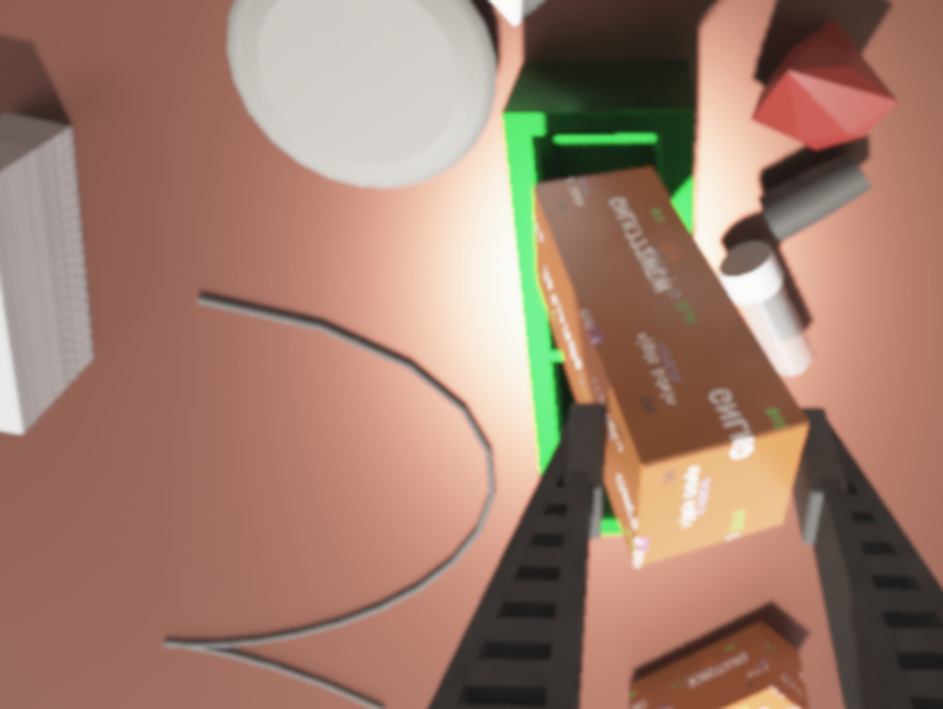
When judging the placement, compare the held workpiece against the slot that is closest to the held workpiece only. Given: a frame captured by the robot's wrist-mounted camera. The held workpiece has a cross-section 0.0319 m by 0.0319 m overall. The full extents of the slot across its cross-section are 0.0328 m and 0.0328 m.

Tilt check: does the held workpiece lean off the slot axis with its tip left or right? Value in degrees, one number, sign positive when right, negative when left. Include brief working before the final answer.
Tip at (591, 223)
50 mm back along its center line: (654, 358)
If it were straight, that would be at (579, 343)
The difference has a component of 77.4 px right
At about 4.6 px/mm, that's 77.4 / 4.6 = 16.8 mm
Its tail end leans asin(16.8 / 50) = 20° that way, so its tip points left
Answer: -20
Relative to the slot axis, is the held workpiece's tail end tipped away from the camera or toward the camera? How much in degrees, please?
6° away
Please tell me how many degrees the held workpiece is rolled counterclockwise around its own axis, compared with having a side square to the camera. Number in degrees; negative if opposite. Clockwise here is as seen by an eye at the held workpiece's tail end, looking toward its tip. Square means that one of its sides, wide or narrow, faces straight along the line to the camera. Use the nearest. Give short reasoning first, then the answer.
Across its tip, its midline runs from (535, 233) to (646, 214)
Square to the camera, that would run from (539, 248) to (643, 199)
So it's rolled about 20° clockwise
Answer: -20
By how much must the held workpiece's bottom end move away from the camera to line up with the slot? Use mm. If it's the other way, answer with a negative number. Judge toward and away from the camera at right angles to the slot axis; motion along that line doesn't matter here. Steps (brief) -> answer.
Tip at (591, 223), slot at (599, 191)
Gap along the axis ≈ 14.4 mm
Pushed straight in, it lands at (594, 198)
Its miss has a component of 6.7 px away from the camera
Scale that way ≈ 3.08 px/mm
Offset = 6.7 / 3.08 = 2.2 mm
Answer: -2.2
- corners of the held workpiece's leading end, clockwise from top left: (533, 185), (648, 167), (643, 257), (537, 277)
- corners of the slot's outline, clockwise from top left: (537, 139), (656, 138), (657, 240), (545, 241)
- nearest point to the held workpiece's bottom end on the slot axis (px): (596, 217)
